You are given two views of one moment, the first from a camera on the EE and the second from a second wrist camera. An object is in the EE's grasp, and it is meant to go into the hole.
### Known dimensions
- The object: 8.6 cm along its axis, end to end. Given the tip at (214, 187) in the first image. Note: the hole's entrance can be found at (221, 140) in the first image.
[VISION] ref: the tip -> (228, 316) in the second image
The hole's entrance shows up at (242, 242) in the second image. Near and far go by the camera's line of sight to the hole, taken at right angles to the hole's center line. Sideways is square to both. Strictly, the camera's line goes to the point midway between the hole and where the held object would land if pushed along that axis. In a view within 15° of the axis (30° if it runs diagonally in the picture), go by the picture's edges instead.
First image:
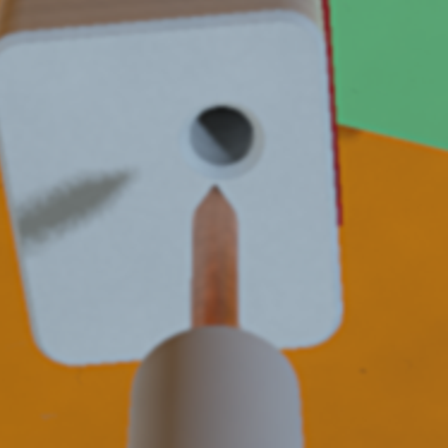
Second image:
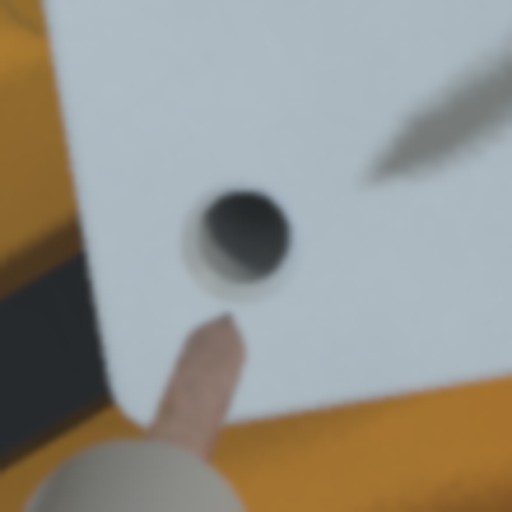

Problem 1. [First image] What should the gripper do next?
Move the object 0.8 mm away from the camera. Then push it straight in.
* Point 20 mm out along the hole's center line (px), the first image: (221, 250)
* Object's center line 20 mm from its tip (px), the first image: (215, 308)
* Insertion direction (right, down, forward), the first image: [-0.02, -0.63, 0.78]
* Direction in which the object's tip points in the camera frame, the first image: [-0.03, -0.63, 0.78]
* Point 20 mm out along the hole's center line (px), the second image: (193, 365)
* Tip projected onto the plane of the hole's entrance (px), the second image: (252, 253)
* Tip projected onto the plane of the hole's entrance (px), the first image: (215, 132)
